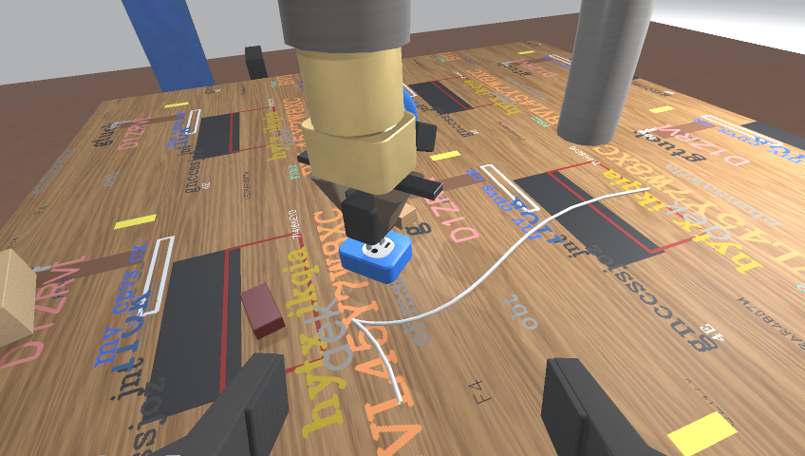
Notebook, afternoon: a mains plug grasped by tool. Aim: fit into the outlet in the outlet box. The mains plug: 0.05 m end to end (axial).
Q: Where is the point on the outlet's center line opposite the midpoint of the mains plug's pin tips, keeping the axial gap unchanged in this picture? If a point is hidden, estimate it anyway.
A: [377, 244]
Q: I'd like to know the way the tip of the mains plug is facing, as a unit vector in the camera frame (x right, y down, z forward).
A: [0.03, 0.79, 0.61]
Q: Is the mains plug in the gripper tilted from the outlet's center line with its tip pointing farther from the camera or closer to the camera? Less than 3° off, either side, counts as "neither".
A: neither
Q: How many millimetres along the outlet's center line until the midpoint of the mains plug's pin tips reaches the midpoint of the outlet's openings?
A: 2.2 mm
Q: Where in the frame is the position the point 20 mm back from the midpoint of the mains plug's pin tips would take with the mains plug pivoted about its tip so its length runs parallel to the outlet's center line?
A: [370, 226]
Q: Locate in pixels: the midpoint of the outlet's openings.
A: [378, 246]
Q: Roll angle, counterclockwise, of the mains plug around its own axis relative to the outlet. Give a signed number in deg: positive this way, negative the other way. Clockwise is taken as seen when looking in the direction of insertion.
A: -2
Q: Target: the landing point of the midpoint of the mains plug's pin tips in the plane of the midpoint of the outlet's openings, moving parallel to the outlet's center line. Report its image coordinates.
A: [373, 246]
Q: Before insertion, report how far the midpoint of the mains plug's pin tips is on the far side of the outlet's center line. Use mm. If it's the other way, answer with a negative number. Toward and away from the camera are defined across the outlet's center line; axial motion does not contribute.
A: 0.9
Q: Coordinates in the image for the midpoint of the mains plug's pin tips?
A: [372, 244]
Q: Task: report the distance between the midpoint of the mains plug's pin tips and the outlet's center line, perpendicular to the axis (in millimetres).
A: 4.2
